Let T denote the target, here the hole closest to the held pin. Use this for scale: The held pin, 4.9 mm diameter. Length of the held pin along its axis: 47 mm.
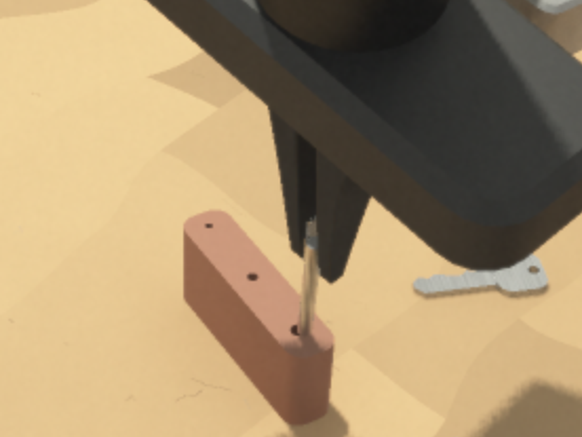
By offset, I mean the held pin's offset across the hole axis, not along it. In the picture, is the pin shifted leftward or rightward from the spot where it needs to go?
It's shifted rightward.
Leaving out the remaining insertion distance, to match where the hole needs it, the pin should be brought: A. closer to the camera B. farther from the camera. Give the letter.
B
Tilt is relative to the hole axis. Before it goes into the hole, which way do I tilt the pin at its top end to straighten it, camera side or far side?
Far side
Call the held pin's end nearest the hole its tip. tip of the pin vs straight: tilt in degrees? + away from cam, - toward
+12°
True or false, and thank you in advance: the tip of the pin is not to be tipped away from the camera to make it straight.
True
